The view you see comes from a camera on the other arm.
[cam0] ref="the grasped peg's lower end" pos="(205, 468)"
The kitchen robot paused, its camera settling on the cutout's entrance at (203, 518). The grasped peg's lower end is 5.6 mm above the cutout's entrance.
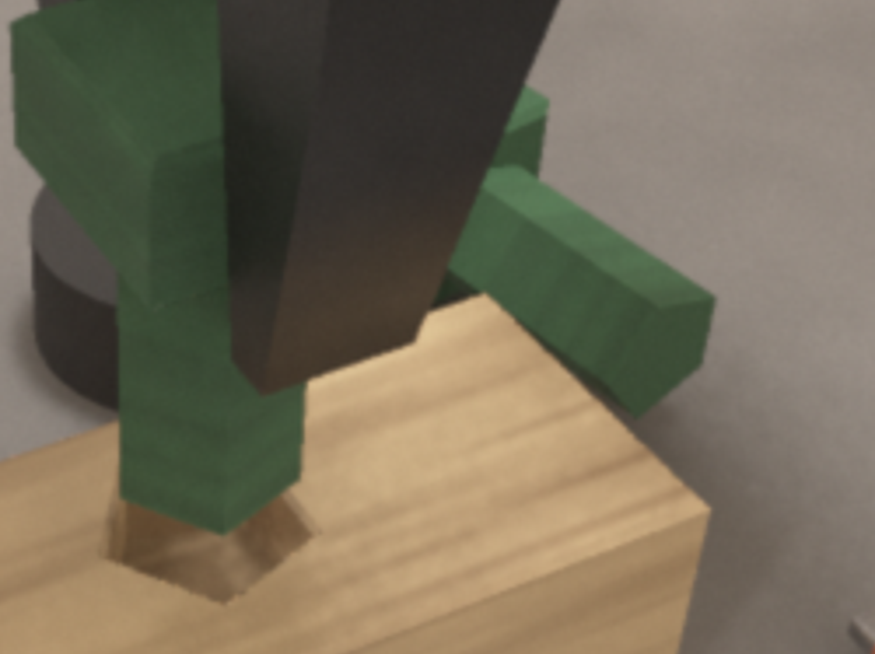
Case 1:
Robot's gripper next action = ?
It's lined up and straight, so guide it straight in.
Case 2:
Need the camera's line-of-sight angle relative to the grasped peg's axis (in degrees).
46
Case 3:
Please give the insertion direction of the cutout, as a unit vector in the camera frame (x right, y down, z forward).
[0.05, 0.80, 0.60]
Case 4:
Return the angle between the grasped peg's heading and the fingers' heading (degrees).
0
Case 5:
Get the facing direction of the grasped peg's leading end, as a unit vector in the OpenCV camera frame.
[0.05, 0.80, 0.60]
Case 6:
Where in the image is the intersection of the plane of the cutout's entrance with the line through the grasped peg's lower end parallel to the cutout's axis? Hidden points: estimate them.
(203, 518)
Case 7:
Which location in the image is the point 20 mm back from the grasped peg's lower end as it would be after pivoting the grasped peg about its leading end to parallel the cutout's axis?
(209, 276)
